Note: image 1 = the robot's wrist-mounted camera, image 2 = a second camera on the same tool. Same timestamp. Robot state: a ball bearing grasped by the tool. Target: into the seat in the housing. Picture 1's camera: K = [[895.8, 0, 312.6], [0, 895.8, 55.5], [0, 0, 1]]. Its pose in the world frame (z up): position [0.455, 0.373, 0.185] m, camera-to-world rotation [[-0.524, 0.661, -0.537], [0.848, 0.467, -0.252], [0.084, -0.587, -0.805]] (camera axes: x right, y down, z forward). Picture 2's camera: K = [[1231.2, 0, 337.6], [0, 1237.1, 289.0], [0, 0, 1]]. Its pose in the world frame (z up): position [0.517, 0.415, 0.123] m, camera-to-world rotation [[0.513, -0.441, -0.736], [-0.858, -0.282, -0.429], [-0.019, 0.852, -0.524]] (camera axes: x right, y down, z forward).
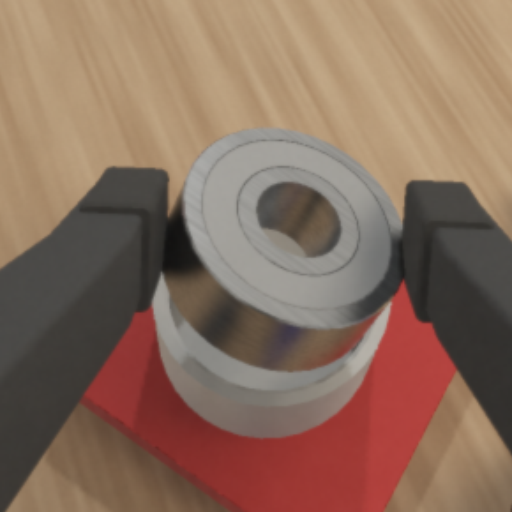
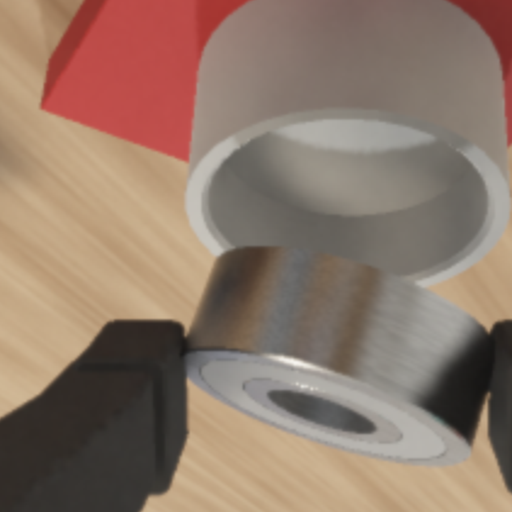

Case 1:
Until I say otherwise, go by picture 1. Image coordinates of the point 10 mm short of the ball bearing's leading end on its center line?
[292, 230]
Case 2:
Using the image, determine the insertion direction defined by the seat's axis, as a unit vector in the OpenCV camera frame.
[-0.08, 0.59, 0.80]
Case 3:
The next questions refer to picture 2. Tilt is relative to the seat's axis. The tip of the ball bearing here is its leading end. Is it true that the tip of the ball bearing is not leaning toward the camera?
No
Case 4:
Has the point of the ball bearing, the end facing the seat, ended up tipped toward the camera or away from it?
Toward the camera
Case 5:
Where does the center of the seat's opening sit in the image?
[347, 213]
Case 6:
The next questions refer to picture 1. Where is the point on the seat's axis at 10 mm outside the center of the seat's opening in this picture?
[275, 260]
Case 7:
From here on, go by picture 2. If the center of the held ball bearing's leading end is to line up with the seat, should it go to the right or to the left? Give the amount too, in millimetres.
1 mm left
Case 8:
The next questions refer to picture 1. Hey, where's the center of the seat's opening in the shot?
[272, 282]
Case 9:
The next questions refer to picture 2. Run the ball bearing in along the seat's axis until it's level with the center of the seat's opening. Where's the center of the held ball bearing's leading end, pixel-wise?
[355, 194]
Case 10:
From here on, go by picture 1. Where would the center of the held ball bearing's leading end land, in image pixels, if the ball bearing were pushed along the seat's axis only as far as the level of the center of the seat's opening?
[266, 305]
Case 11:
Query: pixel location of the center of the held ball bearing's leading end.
[271, 264]
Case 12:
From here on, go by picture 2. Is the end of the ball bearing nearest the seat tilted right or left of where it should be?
right
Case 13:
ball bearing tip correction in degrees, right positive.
-16
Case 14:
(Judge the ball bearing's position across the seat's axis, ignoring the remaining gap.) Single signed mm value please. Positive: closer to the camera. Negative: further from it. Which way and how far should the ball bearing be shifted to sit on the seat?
-5
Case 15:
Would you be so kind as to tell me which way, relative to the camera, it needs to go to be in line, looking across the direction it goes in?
Away from the camera
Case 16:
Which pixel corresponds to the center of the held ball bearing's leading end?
[353, 314]
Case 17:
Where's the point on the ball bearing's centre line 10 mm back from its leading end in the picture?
[330, 387]
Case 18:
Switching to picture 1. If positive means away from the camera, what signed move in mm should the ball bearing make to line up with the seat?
+5 mm
